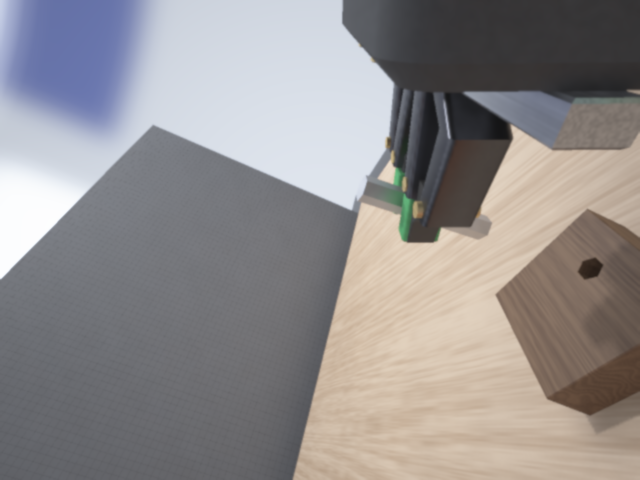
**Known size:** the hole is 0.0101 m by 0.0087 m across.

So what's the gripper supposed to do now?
Tilt the held peg's tail end 5° toward the top of the picture and 6° further from the camera, pivoting on its tip. Shift the held peg 2.7 mm toward the top of the picture and 3.3 mm further from the camera. Then guide it straight in.
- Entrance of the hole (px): [589, 268]
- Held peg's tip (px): [482, 228]
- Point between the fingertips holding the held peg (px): [411, 221]
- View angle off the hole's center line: 44°
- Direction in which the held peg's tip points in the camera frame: [0.94, 0.27, 0.18]
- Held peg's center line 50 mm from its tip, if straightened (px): [364, 175]
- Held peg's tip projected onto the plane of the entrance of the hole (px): [592, 277]
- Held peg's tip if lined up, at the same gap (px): [481, 219]
